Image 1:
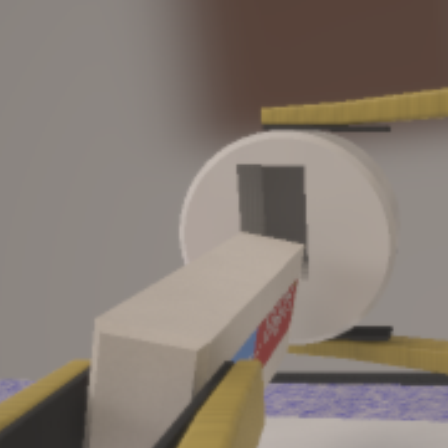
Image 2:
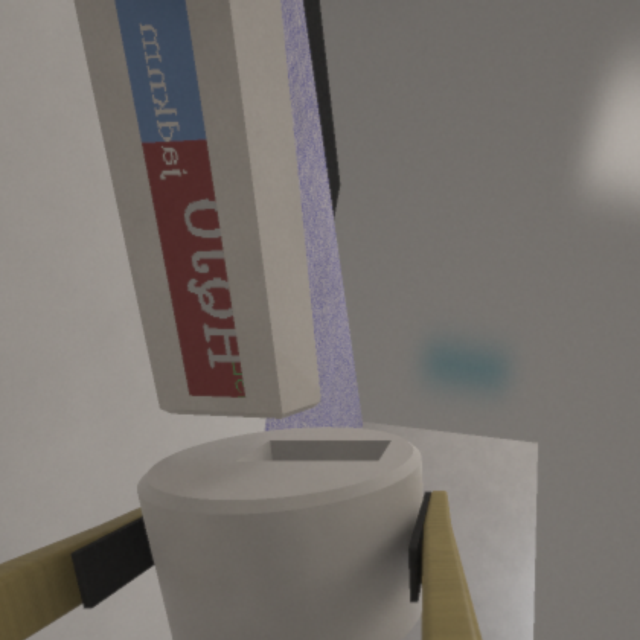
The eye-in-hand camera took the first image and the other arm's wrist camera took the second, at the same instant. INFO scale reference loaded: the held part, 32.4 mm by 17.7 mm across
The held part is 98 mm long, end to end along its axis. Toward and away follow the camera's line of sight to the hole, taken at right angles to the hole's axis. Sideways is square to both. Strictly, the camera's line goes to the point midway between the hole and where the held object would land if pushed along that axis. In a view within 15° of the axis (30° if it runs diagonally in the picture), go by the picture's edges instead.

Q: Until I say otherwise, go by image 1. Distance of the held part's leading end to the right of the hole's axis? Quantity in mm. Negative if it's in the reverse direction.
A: -1.3
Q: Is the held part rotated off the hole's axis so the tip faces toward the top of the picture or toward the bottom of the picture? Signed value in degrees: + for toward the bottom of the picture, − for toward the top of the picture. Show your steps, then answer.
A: Tip at (266, 292)
50 mm back along its center line: (219, 342)
If it were straight, that would be at (219, 342)
The difference has a component of 0.0 px toward the bottom of the picture
At about 4.34 px/mm, that's 0.0 / 4.34 = 0.0 mm
Its tail end leans asin(0.0 / 50) = 0° that way
=> 0
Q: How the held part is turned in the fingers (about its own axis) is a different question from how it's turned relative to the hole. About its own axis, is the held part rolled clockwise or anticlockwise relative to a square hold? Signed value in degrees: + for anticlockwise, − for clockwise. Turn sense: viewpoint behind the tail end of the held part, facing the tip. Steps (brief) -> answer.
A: Across its tip, its midline runs from (240, 287) to (291, 297)
Square in the fingers, that would run from (240, 292) to (291, 292)
So it's rolled about 11° clockwise
=> -11
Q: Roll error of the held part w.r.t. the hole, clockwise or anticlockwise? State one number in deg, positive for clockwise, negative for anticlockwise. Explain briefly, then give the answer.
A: Across its tip, its midline runs from (240, 287) to (291, 297)
Matched to the hole, that would run from (240, 292) to (291, 292)
So it's rolled about 11° clockwise
=> 11
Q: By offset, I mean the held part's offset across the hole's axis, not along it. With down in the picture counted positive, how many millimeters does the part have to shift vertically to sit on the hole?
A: -18.3 mm
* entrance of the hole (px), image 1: (273, 224)
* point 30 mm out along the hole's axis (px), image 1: (250, 239)
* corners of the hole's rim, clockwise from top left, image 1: (236, 164), (304, 165), (309, 281), (243, 281)
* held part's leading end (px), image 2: (245, 410)
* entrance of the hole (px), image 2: (320, 449)
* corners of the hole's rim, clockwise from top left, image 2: (235, 461), (269, 440), (391, 440), (378, 460)
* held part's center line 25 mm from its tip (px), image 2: (229, 308)
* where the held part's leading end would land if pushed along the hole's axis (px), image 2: (251, 449)
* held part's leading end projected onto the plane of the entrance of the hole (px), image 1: (273, 284)
